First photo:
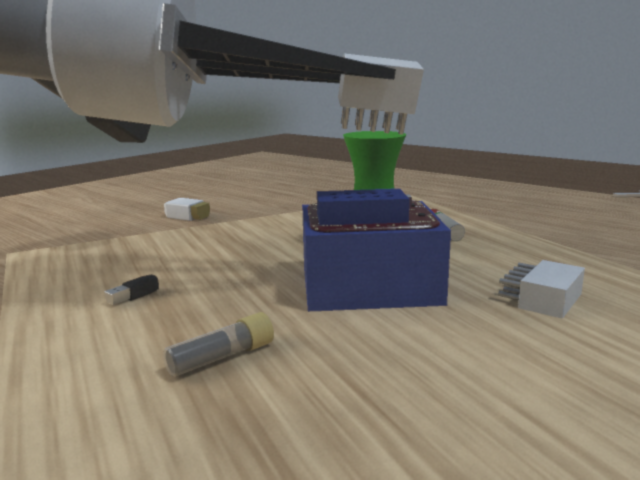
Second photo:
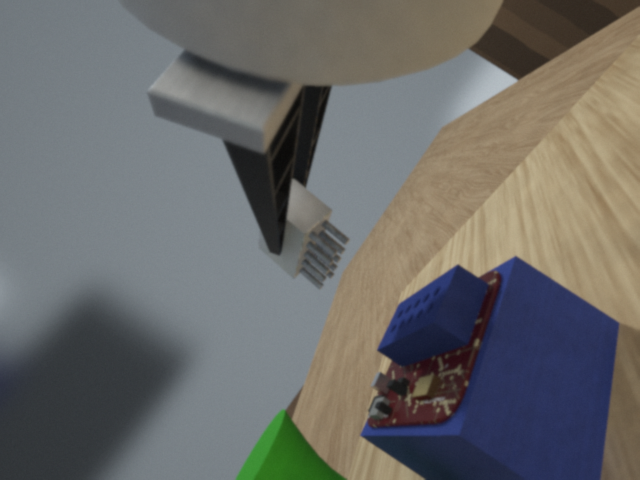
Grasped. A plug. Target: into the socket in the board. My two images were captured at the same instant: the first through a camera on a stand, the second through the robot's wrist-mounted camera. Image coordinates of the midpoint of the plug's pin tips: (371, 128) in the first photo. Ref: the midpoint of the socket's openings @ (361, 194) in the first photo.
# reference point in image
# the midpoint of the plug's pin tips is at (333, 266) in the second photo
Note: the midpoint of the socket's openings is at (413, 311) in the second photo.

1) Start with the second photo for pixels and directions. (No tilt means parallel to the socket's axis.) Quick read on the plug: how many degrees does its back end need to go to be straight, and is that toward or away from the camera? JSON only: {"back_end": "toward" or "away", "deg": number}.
{"back_end": "toward", "deg": 12}
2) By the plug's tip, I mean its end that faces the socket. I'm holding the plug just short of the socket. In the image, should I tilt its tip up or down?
Up
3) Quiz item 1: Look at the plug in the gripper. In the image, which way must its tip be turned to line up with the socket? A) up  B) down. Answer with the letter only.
A
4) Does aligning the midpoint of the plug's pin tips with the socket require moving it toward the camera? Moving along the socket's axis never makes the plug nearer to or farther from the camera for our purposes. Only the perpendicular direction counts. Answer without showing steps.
yes
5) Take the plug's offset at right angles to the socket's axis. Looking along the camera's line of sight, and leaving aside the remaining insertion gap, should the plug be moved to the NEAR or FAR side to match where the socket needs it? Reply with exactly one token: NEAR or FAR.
NEAR
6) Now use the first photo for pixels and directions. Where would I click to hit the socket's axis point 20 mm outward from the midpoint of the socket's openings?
(361, 160)
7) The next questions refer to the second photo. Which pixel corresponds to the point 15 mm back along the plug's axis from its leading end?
(308, 244)
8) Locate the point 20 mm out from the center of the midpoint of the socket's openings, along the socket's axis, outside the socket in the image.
(373, 285)
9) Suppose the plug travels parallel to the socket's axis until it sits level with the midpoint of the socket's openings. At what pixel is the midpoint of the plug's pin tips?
(407, 314)
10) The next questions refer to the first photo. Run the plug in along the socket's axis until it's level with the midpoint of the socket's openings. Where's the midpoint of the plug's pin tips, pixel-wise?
(371, 194)
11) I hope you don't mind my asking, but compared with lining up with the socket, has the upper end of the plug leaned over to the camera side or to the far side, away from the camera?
Camera side
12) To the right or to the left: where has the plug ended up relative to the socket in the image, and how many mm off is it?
To the right, 5.8 mm
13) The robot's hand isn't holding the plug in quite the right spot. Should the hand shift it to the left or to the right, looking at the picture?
It should shift it to the left.
